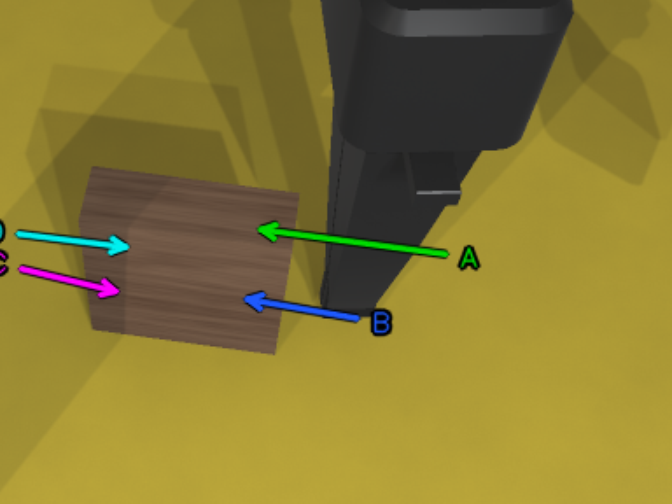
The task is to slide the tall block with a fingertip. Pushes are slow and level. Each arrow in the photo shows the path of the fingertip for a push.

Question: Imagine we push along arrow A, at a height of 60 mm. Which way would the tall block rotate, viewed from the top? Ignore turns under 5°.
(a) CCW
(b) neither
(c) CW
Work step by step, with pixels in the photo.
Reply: The push goes from (445, 254) to (261, 229).
In the photo, it goes mostly left.
The center of mass is at (188, 266). Projected to the push's height, it's at (189, 219).
The push's line passes through the center of mass.
Pushing left, through the center of mass, slides it with almost no turn.
Answer: b
